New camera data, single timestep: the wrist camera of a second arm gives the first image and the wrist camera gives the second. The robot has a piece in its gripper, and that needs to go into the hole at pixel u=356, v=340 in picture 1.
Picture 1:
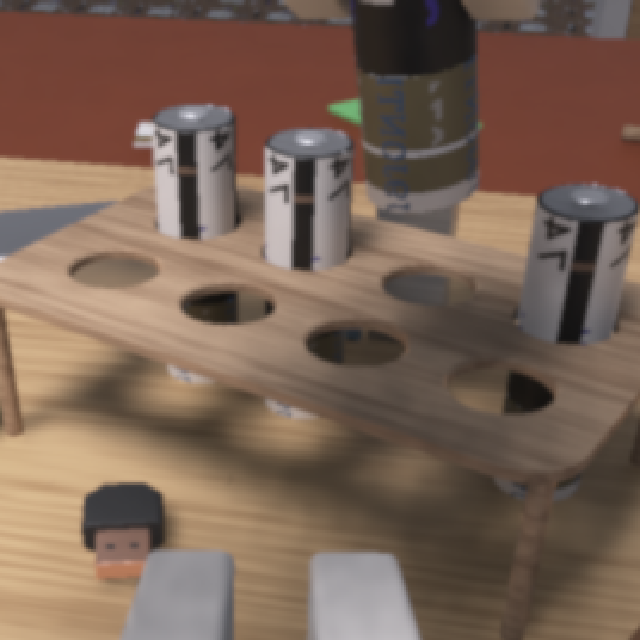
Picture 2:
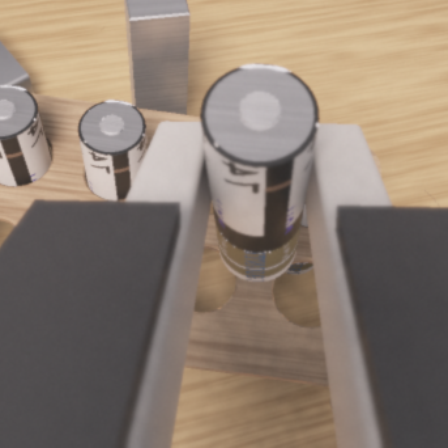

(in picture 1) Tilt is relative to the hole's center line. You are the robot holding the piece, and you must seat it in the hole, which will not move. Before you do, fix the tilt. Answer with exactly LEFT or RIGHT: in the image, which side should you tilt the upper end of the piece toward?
RIGHT

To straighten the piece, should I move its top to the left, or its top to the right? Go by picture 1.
Top to the right

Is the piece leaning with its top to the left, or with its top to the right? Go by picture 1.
Top to the left

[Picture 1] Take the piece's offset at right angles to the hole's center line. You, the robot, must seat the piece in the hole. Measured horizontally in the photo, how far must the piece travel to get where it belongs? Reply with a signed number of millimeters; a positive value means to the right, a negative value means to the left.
-10.9 mm

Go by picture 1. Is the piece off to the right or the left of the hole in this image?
The right

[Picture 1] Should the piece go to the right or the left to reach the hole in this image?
The left

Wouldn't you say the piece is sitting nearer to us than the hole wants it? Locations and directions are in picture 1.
Yes

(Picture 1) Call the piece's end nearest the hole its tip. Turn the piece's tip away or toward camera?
toward

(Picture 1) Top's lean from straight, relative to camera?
3.6° toward the camera.
